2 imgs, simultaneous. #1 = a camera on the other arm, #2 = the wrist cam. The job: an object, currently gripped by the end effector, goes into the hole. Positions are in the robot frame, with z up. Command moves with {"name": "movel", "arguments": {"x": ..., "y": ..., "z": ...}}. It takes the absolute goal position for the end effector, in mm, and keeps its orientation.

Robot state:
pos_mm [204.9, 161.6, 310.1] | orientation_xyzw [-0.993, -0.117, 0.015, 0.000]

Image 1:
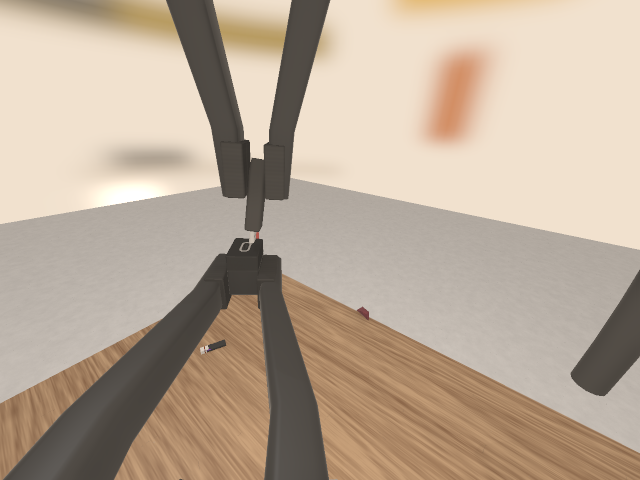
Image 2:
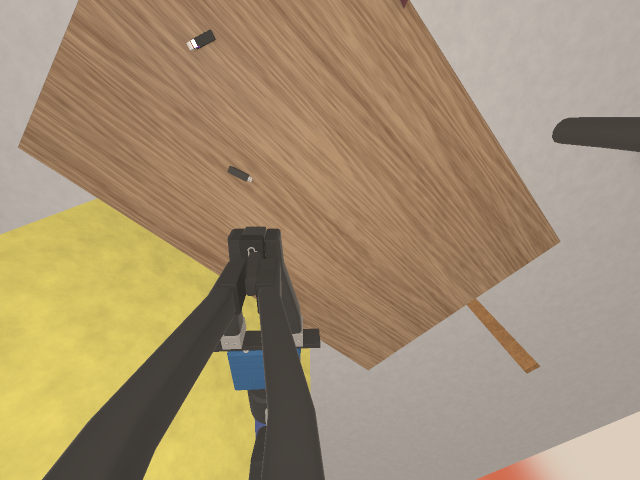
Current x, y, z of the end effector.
[204.9, 161.6, 310.1]
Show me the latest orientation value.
[-0.993, -0.117, 0.015, 0.000]
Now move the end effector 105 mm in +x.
{"name": "movel", "arguments": {"x": 309.9, "y": 161.6, "z": 310.1}}
